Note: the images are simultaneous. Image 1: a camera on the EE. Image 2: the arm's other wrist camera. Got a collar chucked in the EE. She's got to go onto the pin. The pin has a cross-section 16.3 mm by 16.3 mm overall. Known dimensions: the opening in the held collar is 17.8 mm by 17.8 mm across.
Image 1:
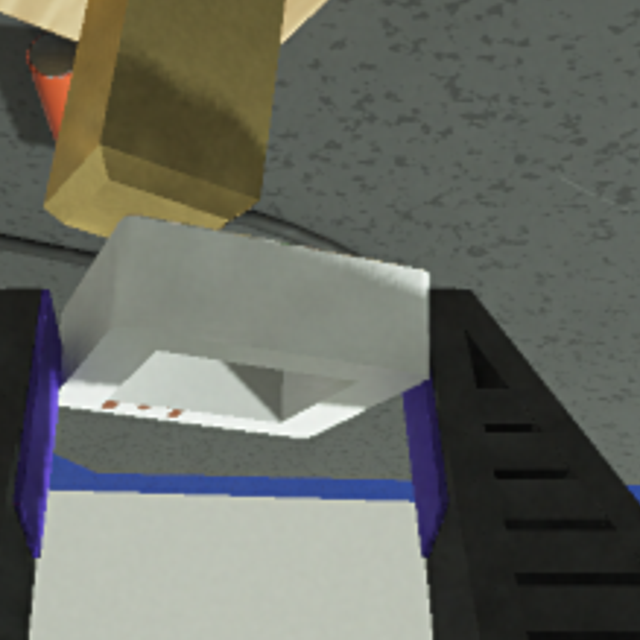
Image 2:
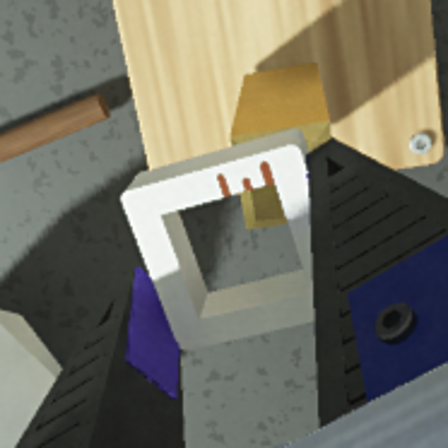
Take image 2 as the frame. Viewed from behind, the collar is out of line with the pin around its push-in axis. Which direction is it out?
Counterclockwise
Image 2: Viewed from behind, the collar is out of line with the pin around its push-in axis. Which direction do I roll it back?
Clockwise
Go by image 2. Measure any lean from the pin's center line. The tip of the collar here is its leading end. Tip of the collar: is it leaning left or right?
Right.
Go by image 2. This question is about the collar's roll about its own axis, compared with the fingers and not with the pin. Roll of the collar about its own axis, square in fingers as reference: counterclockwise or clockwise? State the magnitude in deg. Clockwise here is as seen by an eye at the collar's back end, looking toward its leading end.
19° clockwise
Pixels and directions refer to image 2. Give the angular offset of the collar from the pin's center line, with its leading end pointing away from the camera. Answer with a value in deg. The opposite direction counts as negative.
-2
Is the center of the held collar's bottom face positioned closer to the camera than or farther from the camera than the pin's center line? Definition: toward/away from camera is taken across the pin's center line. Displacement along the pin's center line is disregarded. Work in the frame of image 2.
farther
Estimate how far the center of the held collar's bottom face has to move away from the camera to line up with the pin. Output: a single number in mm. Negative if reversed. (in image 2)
-6.7
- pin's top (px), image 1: (144, 222)
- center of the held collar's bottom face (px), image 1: (231, 292)
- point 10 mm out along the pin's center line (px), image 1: (127, 318)
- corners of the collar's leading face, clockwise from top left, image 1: (124, 210), (433, 269), (308, 351), (60, 312)
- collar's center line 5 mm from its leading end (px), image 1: (228, 343)
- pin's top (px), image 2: (287, 180)
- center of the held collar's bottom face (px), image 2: (242, 230)
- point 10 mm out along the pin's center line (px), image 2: (287, 199)
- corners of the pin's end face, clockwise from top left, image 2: (243, 149), (319, 137), (330, 210), (256, 221)
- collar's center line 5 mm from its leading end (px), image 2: (239, 242)
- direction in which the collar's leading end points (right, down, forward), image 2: [0.12, -0.37, 0.92]
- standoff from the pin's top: 6.5 mm
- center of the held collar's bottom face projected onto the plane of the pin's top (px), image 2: (244, 216)
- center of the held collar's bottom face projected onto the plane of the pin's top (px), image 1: (240, 229)
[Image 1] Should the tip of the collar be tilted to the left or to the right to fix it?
The tip should be tilted to the right.
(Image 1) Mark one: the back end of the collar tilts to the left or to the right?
right
